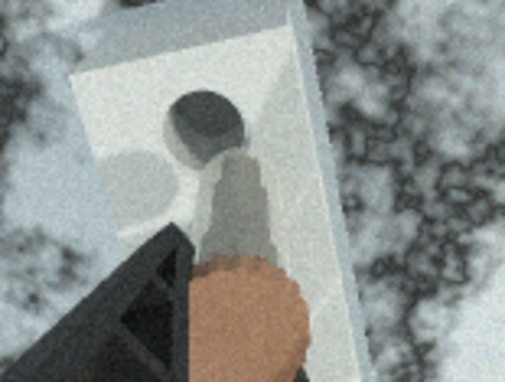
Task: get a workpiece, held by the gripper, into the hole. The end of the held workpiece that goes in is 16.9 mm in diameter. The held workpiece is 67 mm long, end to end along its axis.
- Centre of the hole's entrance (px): (203,133)
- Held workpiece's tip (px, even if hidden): (240,187)
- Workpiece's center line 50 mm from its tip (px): (237,287)
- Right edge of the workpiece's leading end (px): (276,194)
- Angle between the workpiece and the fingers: 2°
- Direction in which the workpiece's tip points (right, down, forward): [0.00, -0.46, 0.89]
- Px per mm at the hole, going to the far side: 4.4
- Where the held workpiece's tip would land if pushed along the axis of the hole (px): (243,157)

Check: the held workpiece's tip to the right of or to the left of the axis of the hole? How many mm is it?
Right, 9.8 mm

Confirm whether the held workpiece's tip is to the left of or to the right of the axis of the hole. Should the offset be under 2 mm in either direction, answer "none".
Right

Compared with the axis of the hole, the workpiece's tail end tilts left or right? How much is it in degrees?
Right, 1°

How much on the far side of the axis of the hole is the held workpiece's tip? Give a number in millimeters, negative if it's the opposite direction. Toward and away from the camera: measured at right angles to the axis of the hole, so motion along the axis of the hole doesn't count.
+3.5

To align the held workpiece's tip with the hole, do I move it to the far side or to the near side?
Near side

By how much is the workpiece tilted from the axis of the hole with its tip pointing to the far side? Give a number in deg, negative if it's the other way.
+1

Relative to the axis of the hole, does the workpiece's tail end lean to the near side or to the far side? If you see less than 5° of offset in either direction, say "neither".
neither
